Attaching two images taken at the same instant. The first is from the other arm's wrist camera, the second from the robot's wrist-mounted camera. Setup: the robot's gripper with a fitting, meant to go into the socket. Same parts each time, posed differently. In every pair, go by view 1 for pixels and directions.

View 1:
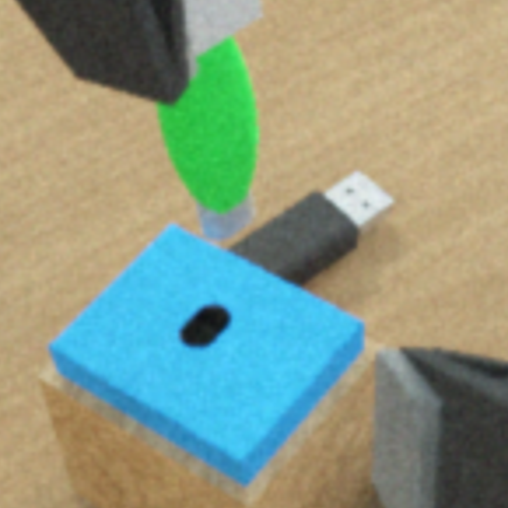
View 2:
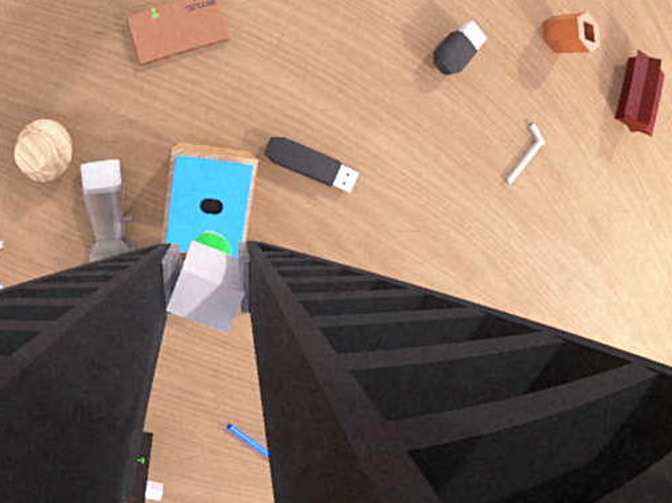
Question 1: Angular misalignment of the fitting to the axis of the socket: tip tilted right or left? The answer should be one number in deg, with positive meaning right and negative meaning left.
2
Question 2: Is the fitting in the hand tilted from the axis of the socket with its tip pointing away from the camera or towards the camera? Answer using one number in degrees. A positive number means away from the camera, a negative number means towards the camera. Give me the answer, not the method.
2
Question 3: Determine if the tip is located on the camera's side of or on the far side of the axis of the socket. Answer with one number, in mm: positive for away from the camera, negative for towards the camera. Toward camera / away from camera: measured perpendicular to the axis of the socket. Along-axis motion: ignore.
-4.9
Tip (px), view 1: (228, 221)
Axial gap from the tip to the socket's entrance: 27.7 mm

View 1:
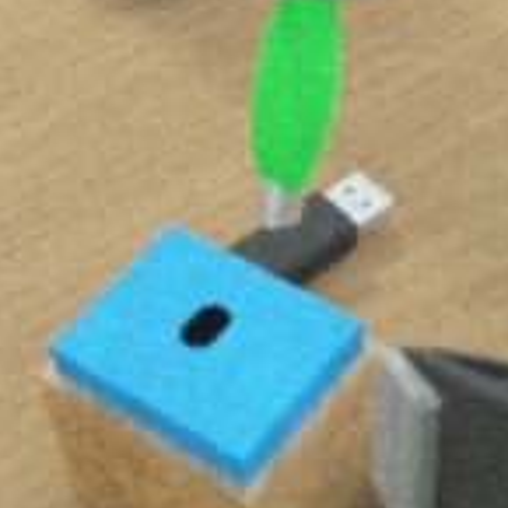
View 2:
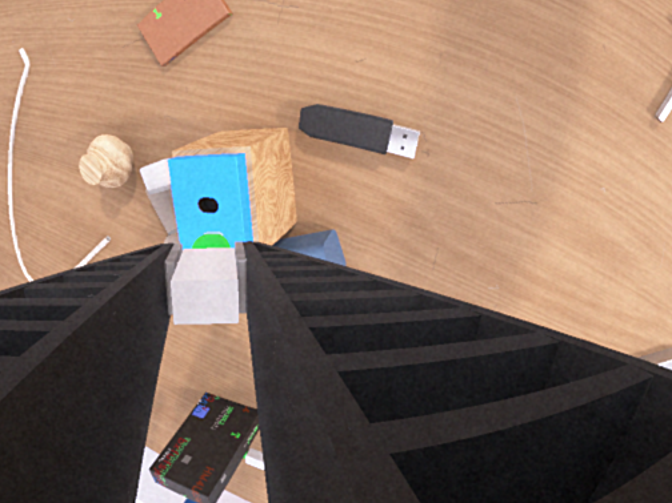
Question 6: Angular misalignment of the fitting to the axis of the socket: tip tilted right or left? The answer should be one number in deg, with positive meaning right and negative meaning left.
-15
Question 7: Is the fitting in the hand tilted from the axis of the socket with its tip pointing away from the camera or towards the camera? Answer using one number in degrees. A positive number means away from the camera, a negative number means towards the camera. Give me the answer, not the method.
-27
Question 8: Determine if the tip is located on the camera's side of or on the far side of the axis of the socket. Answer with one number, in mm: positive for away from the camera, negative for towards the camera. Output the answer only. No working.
3.6
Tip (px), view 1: (276, 221)
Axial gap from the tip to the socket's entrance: 17.8 mm

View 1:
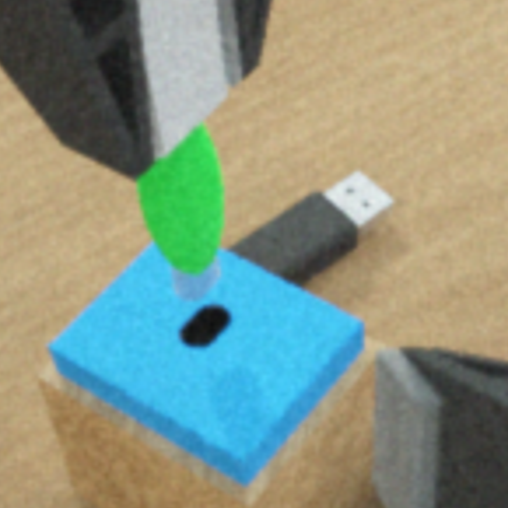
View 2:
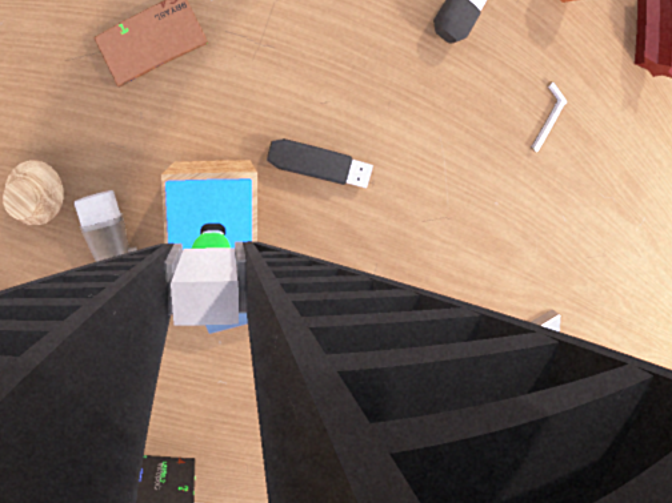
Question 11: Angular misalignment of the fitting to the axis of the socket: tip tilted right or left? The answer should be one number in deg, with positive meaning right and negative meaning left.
0
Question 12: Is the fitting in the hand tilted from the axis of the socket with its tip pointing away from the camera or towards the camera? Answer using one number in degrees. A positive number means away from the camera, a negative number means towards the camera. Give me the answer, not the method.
0
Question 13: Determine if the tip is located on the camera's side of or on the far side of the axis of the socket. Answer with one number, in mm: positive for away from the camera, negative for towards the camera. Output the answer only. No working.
0.1
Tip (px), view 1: (198, 283)
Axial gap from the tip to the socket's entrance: 10.5 mm

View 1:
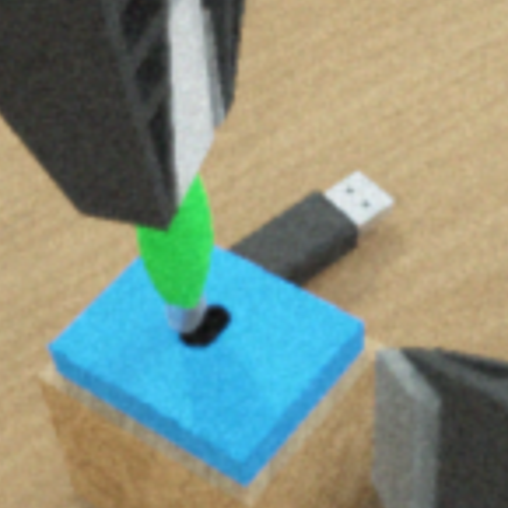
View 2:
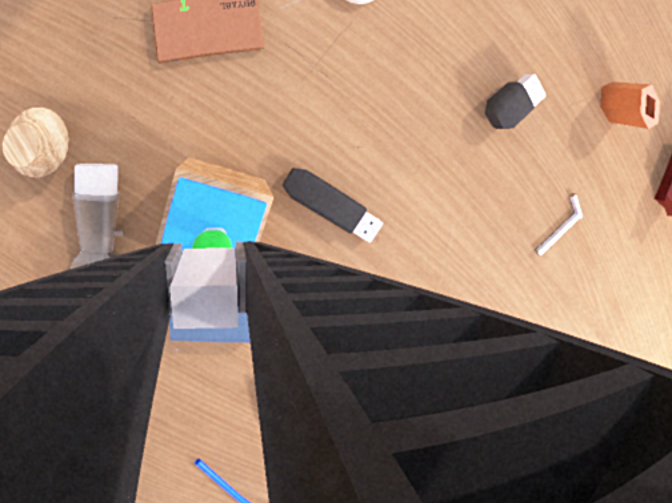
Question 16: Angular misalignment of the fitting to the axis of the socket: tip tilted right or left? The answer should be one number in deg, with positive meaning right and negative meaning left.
-2
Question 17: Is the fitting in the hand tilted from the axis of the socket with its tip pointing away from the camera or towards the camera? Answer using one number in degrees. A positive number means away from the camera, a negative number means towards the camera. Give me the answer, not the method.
2
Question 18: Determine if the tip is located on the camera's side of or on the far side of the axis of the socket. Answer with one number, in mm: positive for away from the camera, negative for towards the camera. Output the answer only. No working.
3.0
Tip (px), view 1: (187, 314)
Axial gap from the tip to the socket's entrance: 0.3 mm
